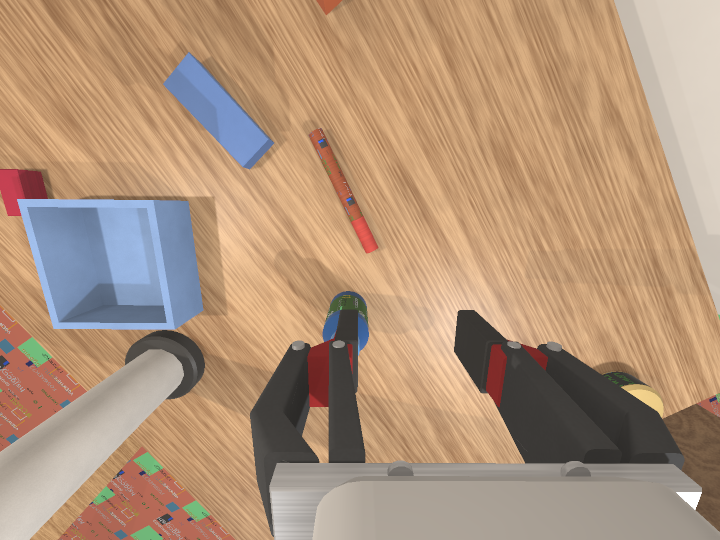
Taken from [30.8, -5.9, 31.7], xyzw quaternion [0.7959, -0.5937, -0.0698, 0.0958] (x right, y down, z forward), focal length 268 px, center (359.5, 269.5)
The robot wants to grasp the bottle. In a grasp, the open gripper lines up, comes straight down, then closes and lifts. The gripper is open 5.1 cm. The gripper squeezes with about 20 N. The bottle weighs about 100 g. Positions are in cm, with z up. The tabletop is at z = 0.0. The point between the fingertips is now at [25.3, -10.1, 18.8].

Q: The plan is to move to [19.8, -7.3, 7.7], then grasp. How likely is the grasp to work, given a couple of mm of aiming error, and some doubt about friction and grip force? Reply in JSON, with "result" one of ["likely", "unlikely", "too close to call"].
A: {"result": "too close to call"}

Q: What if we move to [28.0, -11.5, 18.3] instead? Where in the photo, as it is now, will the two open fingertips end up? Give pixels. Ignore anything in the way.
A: [397, 288] and [494, 289]

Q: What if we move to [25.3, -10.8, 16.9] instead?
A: [369, 319] and [455, 320]

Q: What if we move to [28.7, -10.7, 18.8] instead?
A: [390, 274] and [492, 275]
